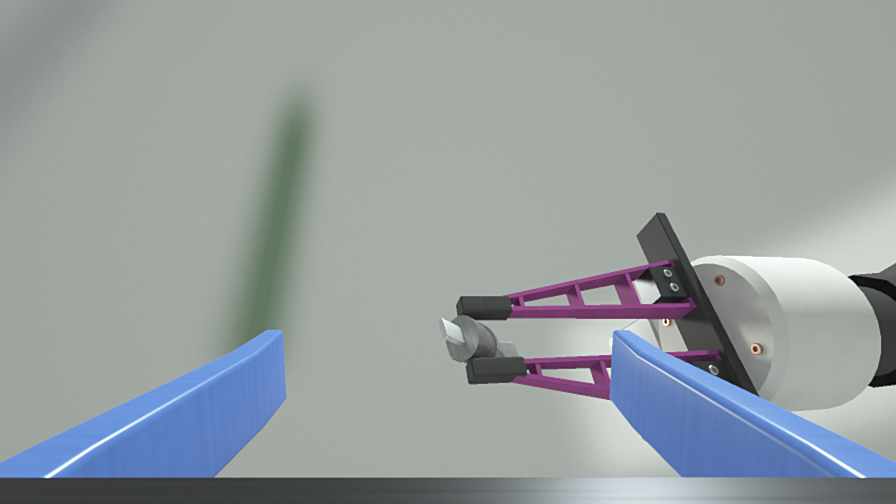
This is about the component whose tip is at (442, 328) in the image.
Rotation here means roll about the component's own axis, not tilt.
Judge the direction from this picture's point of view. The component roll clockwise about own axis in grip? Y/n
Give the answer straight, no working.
no
